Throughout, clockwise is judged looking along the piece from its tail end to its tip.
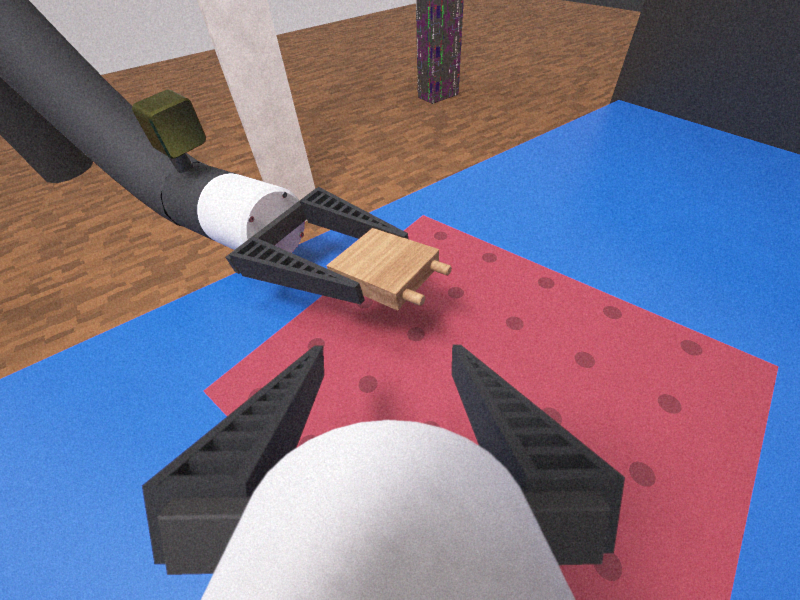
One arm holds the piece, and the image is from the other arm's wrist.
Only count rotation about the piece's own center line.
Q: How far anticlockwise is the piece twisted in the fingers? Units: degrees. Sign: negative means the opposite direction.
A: +5

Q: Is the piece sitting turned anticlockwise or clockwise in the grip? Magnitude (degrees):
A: anticlockwise, 5°
